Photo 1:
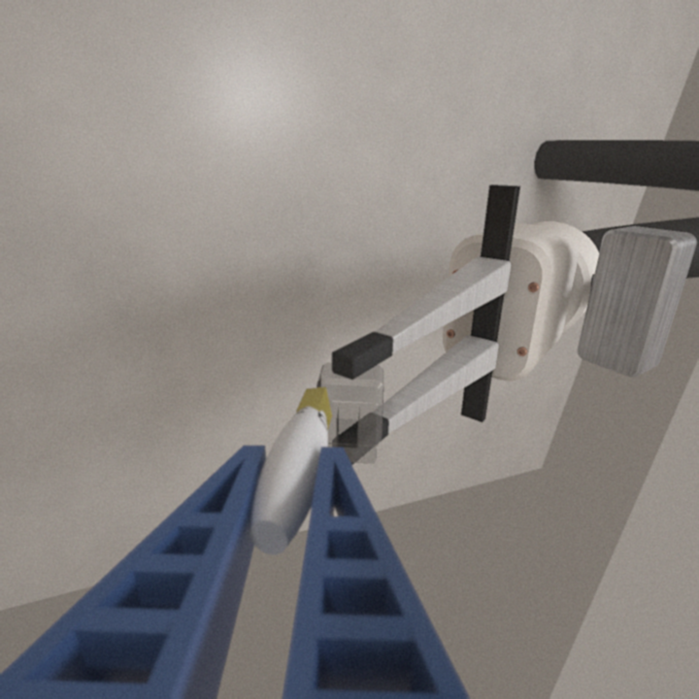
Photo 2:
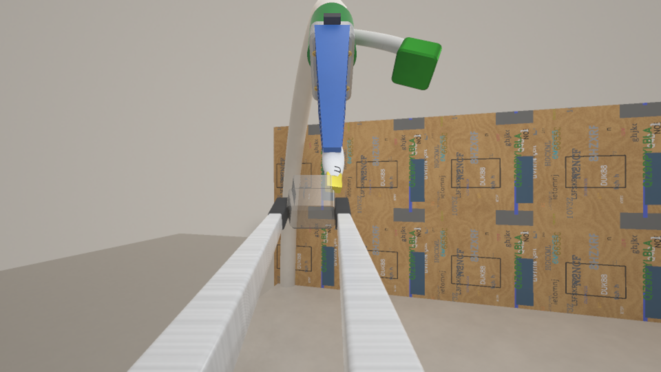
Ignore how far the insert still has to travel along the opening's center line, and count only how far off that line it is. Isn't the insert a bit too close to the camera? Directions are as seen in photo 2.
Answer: No
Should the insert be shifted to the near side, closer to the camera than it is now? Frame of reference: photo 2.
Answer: Yes
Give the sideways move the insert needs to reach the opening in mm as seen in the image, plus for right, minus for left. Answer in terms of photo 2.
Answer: -12.1 mm
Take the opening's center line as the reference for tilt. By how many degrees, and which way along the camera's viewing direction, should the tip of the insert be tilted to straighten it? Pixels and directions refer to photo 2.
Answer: 3° away from the camera
